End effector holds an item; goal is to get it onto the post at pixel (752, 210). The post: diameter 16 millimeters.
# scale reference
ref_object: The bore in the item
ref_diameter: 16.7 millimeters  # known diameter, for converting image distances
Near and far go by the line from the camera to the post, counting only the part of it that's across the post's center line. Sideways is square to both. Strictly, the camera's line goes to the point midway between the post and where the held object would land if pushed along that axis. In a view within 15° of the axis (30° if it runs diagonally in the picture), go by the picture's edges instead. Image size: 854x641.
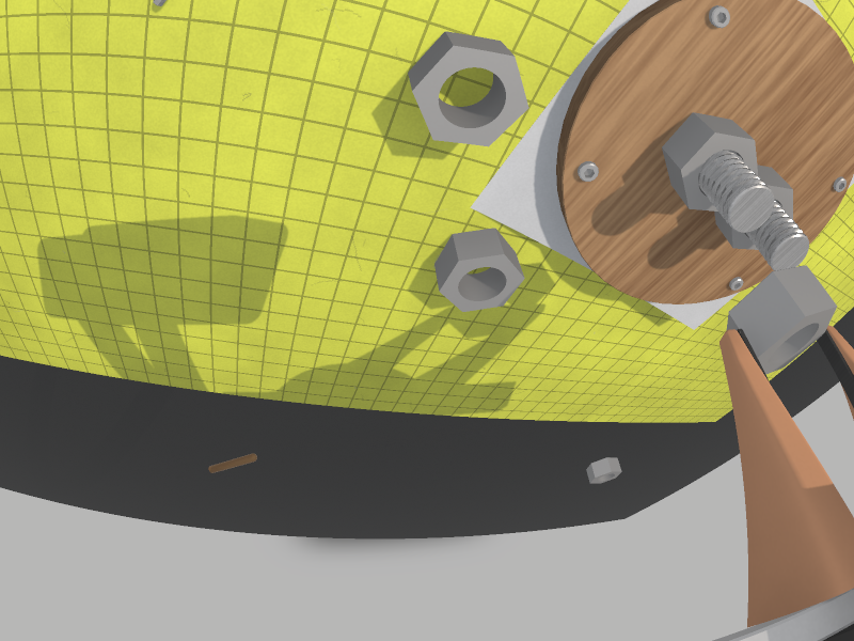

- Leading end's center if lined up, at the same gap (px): (790, 259)
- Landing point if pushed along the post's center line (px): (733, 252)
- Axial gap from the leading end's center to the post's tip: 19.2 mm
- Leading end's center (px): (765, 302)
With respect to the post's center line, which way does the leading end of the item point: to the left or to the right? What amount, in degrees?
Left, 3°
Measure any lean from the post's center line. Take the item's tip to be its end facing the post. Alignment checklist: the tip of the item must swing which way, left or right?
right
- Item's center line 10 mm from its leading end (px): (786, 333)
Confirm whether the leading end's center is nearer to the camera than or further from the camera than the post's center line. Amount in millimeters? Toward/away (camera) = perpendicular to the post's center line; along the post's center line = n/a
Further, 8.6 mm
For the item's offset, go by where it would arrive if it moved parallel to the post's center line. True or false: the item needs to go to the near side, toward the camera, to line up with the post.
True
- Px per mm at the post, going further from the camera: 2.5
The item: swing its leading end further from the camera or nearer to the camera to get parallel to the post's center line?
Further
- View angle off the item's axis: 70°
